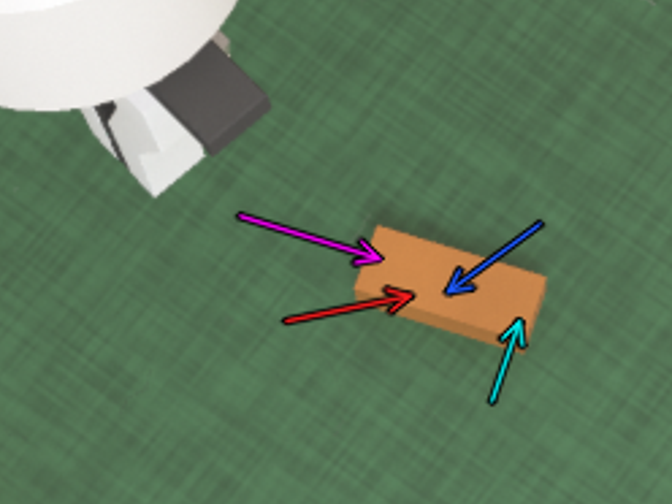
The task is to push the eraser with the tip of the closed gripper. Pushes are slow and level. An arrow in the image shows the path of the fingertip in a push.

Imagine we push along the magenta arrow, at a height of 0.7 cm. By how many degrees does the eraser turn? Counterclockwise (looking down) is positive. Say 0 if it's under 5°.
0
